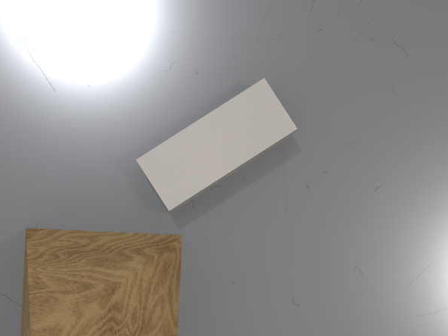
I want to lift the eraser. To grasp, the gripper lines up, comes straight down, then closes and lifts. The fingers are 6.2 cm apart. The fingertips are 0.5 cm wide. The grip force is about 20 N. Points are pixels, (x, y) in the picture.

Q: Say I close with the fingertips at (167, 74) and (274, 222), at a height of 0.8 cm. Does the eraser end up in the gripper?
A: Yes.
